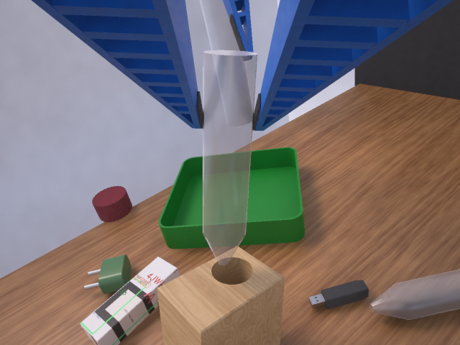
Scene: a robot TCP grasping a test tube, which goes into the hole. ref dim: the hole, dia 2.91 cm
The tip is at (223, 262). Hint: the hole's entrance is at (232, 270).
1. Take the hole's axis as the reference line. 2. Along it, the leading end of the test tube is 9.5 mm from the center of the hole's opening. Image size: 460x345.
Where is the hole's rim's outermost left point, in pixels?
(211, 270)

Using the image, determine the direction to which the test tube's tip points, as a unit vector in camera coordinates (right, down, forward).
[-0.04, 0.91, 0.41]

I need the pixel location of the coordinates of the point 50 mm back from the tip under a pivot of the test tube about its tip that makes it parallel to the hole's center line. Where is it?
(221, 196)

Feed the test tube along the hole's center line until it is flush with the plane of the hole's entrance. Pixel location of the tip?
(223, 273)

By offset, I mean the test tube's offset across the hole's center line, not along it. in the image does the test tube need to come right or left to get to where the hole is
right

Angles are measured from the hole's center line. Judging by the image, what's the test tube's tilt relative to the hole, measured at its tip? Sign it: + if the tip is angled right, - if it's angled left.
-2.5°

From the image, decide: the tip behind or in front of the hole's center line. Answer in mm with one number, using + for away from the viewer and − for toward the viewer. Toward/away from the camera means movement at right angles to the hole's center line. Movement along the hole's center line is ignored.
-3.1
